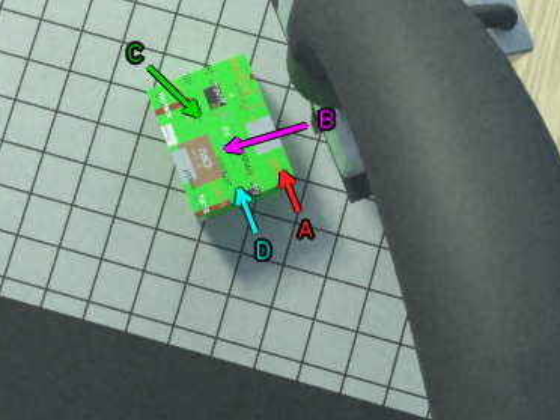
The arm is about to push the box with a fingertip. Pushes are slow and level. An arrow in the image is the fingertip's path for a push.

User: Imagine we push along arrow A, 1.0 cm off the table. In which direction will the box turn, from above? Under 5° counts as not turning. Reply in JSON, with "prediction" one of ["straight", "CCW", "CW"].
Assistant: {"prediction": "CCW"}
